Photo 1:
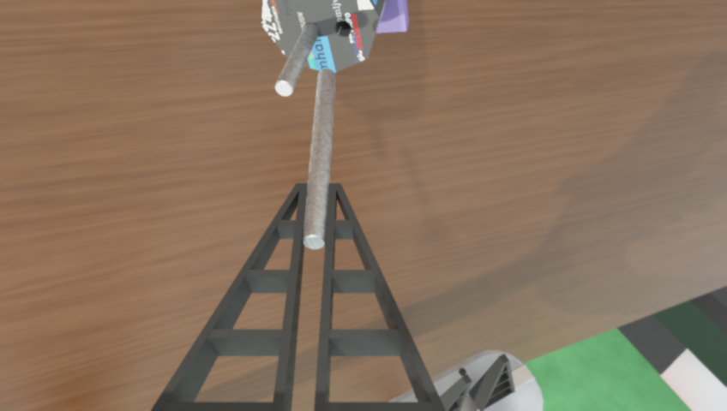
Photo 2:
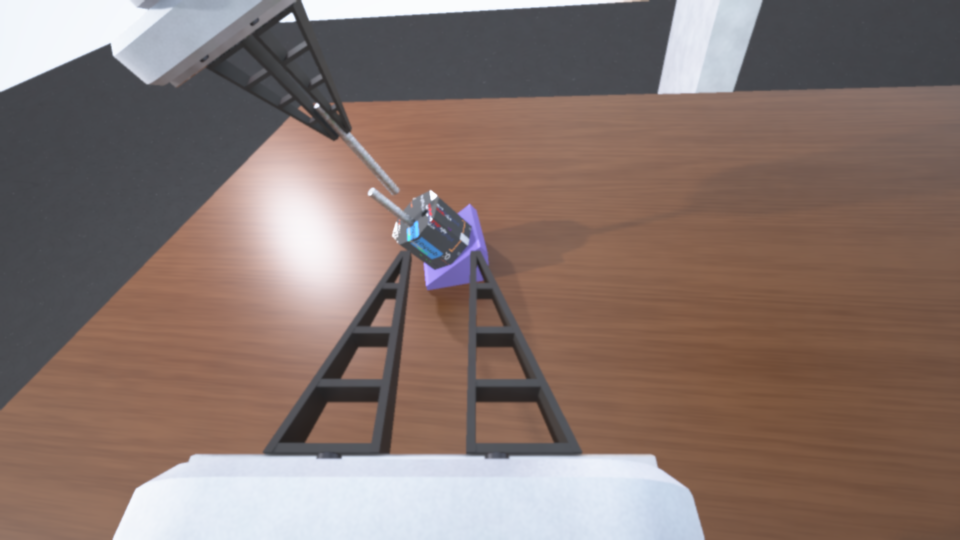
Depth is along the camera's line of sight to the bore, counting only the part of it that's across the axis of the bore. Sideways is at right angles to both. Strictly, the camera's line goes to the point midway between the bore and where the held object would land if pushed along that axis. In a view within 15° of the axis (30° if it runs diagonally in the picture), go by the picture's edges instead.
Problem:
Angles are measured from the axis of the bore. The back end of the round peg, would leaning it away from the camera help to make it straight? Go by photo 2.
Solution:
Yes

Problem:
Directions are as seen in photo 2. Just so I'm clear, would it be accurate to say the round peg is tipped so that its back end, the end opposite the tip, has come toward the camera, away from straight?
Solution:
Yes

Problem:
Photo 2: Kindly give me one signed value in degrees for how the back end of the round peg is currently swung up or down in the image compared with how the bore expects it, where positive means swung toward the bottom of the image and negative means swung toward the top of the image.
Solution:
-8°

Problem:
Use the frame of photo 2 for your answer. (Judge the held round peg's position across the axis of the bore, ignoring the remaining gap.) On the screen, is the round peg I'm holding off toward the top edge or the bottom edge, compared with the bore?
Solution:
bottom

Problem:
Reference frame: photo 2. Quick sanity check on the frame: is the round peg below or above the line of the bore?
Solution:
Below

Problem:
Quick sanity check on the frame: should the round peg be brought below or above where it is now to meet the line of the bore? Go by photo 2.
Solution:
Above

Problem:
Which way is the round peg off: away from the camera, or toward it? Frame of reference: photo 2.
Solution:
toward
